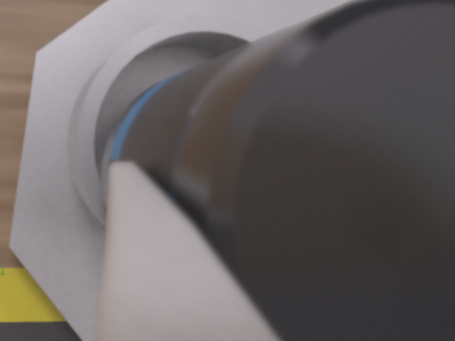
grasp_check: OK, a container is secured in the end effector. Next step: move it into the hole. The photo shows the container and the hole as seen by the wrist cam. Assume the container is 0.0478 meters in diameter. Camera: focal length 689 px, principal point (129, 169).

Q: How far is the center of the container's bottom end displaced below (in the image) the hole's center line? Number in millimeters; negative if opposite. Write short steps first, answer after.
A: Leading end at (200, 174), hole at (206, 144)
Gap along the axis ≈ 11.8 mm
Pushed straight in, it lands at (188, 171)
Its miss has a component of 26.9 px down in the image
Scale that way ≈ 3.93 px/mm
Offset = 26.9 / 3.93 = 6.8 mm
Answer: 6.8
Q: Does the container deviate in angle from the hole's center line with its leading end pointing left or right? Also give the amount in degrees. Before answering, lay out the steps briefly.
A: Leading end at (200, 174)
50 mm back along its center line: (279, 188)
If it were straight, that would be at (279, 188)
The difference has a component of 0.0 px right
At about 5.77 px/mm, that's 0.0 / 5.77 = 0.0 mm
Its back end leans asin(0.0 / 50) = 0° that way
Answer: 0°
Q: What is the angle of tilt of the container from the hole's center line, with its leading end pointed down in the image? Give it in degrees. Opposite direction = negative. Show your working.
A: Leading end at (200, 174)
50 mm back along its center line: (279, 188)
If it were straight, that would be at (279, 188)
The difference has a component of 0.0 px down in the image
At about 6.04 px/mm, that's 0.0 / 6.04 = 0.0 mm
Its back end leans asin(0.0 / 50) = 0° that way
Answer: 0
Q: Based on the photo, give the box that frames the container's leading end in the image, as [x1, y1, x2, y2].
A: [109, 82, 288, 265]
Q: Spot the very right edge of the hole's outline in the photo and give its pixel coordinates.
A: (312, 144)
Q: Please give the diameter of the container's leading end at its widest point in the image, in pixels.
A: 184 px
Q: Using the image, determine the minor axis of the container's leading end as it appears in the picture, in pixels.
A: 178 px
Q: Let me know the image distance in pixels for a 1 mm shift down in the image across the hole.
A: 3.9
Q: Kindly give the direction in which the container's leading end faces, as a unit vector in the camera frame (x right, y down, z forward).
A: [-0.16, -0.04, 0.99]
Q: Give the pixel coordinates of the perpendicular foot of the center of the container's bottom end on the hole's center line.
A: (219, 145)
